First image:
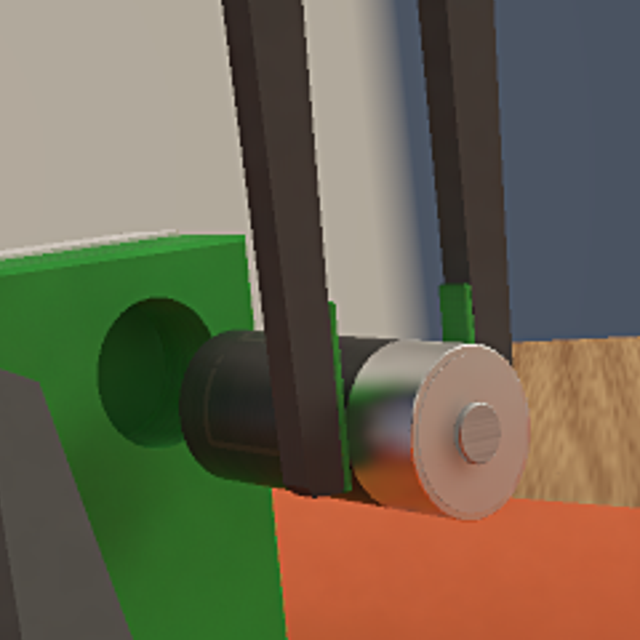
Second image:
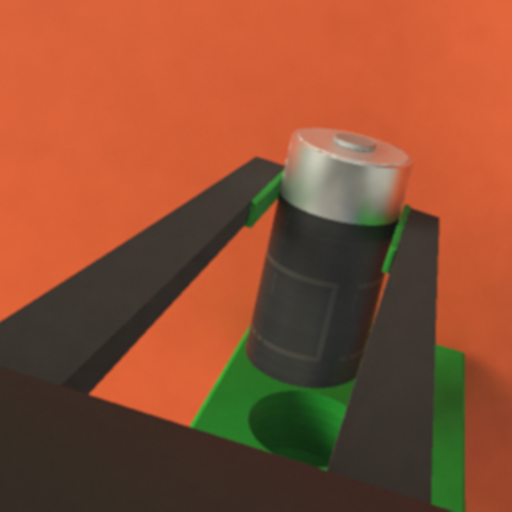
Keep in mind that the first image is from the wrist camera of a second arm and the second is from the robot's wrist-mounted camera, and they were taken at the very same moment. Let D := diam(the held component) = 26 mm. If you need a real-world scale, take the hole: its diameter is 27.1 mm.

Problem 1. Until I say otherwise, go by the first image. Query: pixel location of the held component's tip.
(234, 404)
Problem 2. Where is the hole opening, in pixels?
(159, 372)
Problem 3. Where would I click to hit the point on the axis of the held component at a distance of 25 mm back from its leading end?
(344, 417)
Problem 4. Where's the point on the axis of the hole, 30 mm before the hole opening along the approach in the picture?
(274, 384)
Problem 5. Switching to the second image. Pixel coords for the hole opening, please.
(309, 426)
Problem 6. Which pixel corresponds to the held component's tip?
(303, 357)
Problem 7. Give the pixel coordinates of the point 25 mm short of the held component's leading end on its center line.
(328, 254)
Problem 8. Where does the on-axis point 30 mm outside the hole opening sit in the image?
(345, 306)
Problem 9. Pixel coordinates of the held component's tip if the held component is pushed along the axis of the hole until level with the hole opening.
(289, 405)
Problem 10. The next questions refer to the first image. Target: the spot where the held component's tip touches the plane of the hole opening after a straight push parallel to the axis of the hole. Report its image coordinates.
(188, 398)
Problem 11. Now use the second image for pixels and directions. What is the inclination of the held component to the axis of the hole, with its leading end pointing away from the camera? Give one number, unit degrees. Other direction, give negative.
-1
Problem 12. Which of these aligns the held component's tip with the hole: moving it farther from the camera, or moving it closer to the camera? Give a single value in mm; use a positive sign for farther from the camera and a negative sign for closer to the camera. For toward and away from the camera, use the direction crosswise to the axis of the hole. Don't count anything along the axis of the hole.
-5.8
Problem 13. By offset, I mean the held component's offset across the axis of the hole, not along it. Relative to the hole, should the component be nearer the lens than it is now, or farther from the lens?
Nearer
